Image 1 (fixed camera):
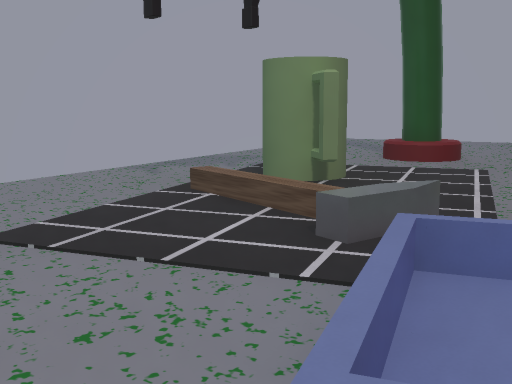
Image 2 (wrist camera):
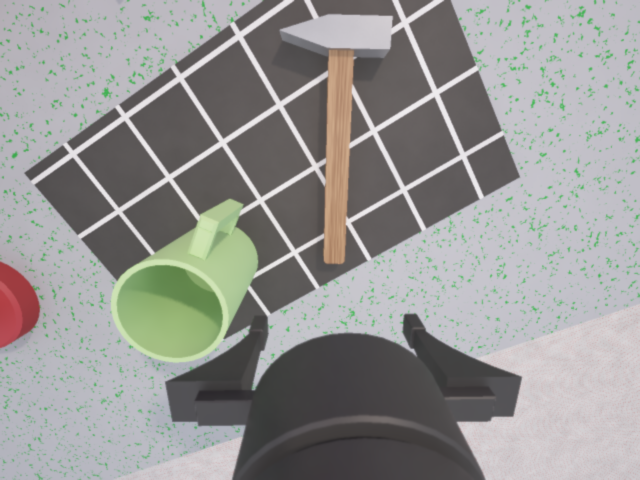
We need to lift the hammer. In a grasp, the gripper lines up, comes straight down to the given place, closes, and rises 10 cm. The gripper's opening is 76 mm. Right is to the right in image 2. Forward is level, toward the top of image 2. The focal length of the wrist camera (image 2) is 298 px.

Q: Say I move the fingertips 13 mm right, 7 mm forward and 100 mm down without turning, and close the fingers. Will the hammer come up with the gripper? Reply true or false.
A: false

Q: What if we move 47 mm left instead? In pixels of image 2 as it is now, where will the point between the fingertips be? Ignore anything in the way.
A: (252, 324)

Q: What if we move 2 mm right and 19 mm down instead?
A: (337, 307)
